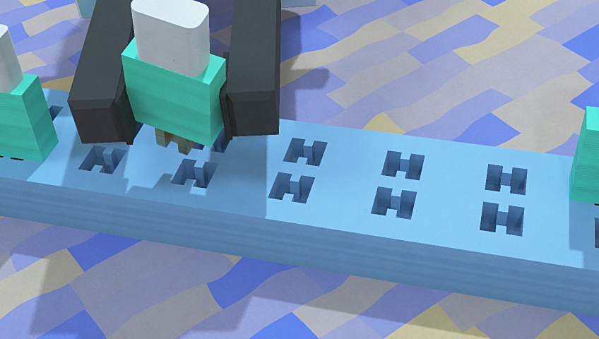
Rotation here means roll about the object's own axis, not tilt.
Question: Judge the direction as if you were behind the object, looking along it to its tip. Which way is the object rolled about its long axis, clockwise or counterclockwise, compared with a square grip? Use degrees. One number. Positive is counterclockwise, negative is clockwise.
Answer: -22

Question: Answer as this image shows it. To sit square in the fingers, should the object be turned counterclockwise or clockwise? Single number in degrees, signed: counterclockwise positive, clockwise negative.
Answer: 22

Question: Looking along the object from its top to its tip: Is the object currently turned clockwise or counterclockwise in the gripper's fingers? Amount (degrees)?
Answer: 22° clockwise

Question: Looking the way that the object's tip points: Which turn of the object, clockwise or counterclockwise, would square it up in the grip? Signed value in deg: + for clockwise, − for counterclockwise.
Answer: -22
